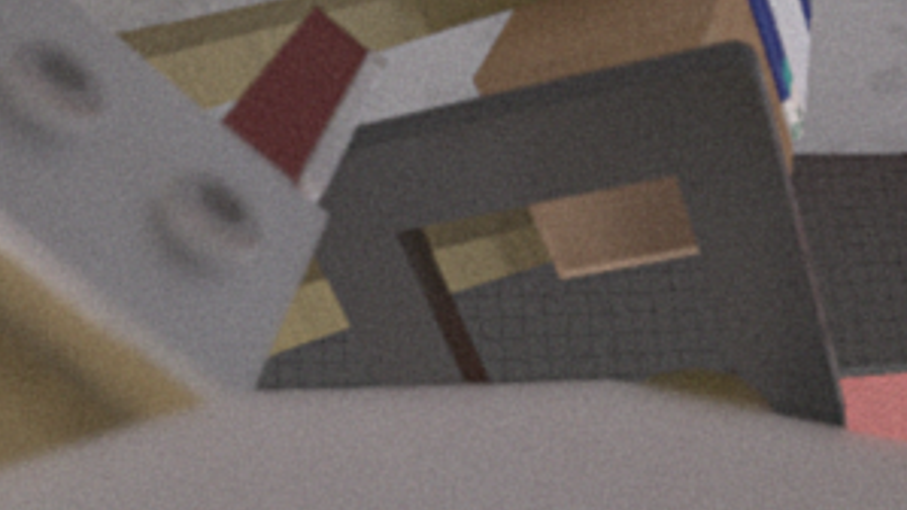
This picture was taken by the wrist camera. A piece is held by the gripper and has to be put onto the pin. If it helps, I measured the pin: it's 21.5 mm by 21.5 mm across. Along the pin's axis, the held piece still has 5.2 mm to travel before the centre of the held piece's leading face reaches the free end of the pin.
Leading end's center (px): (582, 287)
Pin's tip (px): (627, 171)
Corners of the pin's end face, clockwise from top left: (495, 105), (694, 57), (755, 235), (568, 271)
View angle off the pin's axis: 33°
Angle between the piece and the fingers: 12°
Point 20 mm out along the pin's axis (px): (581, 319)
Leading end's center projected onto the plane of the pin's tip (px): (594, 252)
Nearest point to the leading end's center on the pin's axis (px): (616, 204)

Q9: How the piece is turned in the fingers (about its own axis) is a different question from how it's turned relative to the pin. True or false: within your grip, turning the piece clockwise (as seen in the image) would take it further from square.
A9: True

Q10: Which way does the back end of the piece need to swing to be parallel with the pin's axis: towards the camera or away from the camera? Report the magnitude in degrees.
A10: 2° away

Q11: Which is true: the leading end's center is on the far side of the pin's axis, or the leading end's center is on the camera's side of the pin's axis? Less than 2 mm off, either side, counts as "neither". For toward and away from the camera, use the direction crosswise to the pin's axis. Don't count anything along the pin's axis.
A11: Far side

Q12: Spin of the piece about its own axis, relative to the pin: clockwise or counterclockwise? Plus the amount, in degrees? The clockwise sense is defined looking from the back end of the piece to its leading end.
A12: 3° clockwise

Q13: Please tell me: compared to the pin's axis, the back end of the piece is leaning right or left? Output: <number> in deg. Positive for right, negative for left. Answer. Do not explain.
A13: 3

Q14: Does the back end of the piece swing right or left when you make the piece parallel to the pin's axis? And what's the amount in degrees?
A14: 3° left

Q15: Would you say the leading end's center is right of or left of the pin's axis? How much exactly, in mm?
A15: 1 mm left

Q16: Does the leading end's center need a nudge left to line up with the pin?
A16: No
